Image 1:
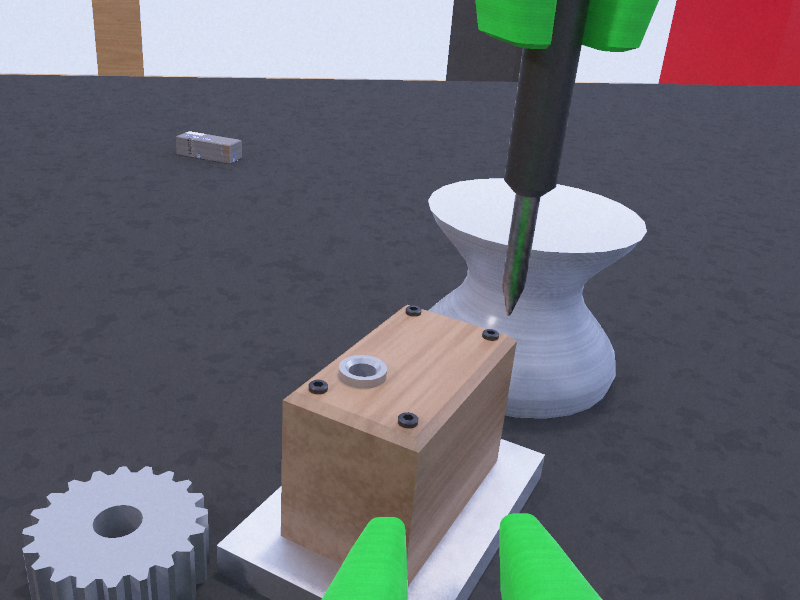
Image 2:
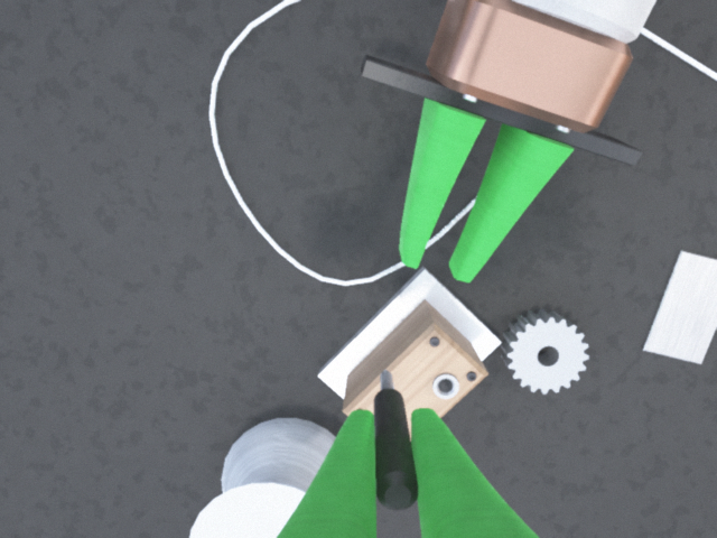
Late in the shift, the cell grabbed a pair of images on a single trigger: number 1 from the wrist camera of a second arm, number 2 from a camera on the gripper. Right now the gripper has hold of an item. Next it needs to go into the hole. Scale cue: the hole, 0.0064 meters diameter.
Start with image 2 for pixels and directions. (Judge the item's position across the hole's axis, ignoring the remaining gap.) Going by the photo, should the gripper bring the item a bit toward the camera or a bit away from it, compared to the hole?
A bit away from the camera, 20.7 mm.
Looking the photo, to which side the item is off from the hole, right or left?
Left
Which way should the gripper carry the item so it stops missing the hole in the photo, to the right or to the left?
It should carry it to the right.
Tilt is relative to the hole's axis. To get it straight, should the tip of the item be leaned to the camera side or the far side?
Lean it 1.8° to the camera side.
